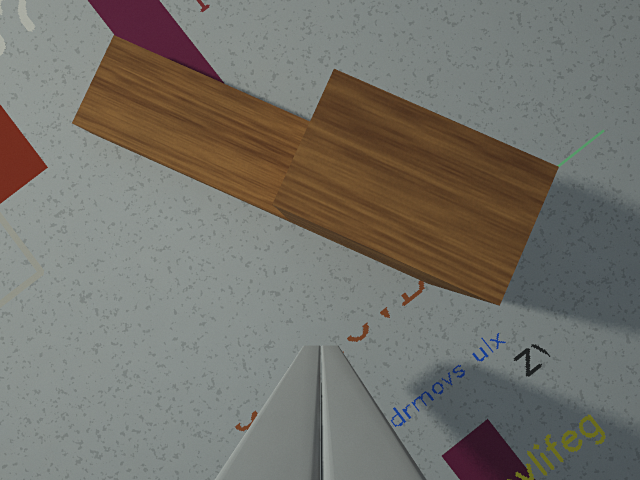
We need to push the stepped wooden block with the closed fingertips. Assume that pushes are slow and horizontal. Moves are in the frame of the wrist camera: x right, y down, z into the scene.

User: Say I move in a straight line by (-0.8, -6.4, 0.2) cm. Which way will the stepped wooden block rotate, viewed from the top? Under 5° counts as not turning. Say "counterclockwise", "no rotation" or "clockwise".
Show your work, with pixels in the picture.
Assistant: The push goes from (320, 362) to (298, 169).
In the picture, it goes mostly up.
The center of mass is at (339, 182).
The push's line passes left of the center of mass.
Pushing up, left of the center of mass, turns it clockwise.
Answer: clockwise

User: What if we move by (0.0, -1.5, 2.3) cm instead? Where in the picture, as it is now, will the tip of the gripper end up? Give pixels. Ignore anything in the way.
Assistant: (320, 302)
